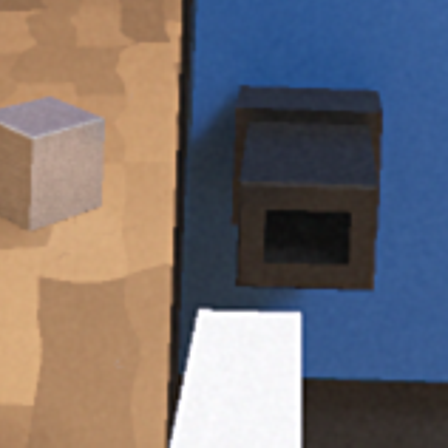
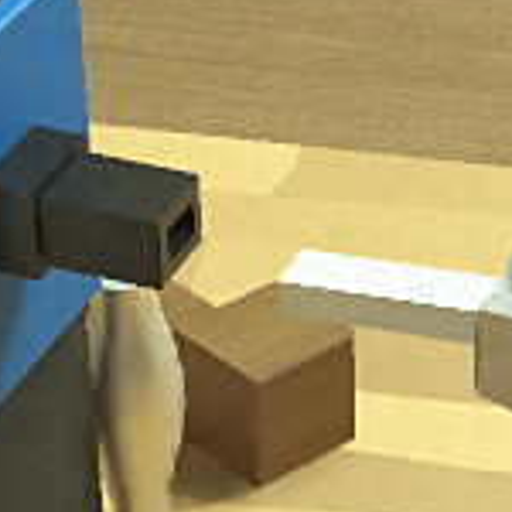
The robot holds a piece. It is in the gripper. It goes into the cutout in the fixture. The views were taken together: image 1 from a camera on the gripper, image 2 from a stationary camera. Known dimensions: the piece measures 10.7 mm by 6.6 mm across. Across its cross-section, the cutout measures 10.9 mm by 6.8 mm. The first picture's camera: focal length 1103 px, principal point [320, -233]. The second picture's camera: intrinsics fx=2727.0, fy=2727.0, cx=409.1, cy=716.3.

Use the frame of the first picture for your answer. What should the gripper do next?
Tilt the piece's back end 4° away from the camera, pivoting on its tip. Move the piece 6.1 mm right and 1.0 mm toward the camera. Then guide it straight in.
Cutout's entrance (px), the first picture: [307, 237]
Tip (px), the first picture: [248, 344]
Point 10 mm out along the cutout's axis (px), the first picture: [307, 275]
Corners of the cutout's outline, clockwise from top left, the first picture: [264, 209], [351, 212], [349, 265], [262, 262]
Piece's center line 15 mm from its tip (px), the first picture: [240, 423]
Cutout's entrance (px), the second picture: [181, 232]
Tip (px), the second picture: [292, 281]
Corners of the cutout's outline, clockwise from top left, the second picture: [193, 200], [194, 234], [168, 265], [166, 230]
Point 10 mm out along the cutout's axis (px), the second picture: [233, 243]
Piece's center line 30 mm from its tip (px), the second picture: [457, 307]
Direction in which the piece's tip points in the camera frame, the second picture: [-0.93, -0.19, 0.30]
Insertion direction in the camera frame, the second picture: [-0.93, -0.24, 0.27]
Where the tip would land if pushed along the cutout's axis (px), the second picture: [166, 254]
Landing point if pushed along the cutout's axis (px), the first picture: [258, 243]
